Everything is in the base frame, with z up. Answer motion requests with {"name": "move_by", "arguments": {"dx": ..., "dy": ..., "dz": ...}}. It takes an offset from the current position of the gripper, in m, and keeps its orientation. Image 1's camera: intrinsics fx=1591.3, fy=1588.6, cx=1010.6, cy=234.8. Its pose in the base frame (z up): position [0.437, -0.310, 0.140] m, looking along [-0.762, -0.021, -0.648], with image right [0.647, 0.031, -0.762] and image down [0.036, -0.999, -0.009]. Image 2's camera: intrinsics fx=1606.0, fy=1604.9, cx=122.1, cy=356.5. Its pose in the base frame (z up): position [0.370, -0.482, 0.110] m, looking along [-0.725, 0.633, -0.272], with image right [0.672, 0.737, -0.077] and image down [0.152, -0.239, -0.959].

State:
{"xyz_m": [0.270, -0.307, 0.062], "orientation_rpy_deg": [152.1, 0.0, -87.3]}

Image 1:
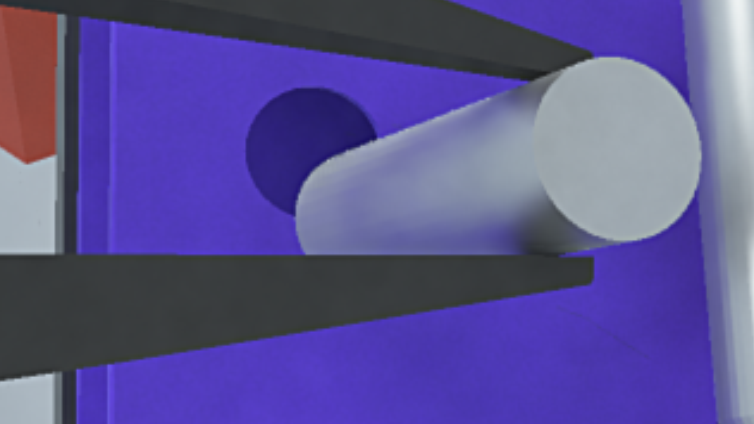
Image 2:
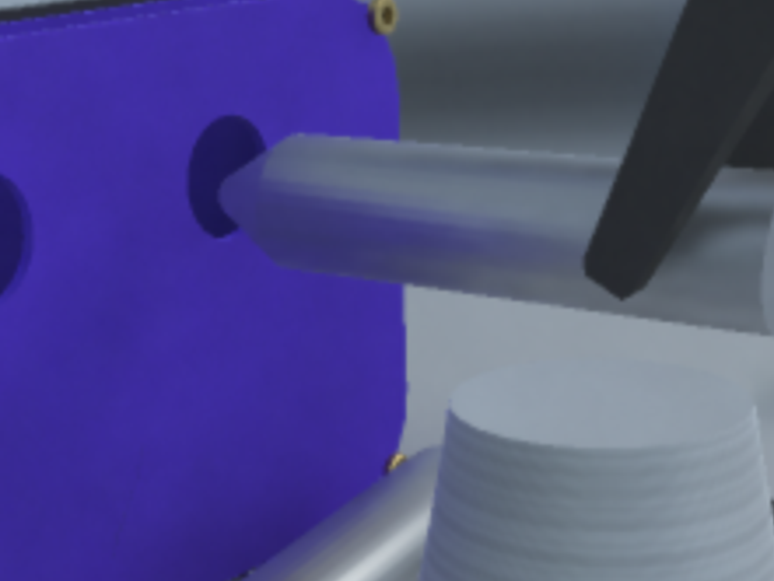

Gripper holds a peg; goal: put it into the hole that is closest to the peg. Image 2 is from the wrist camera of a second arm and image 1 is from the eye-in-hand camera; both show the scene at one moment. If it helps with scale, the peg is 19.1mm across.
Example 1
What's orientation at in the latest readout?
[152.1, 0.0, -87.3]
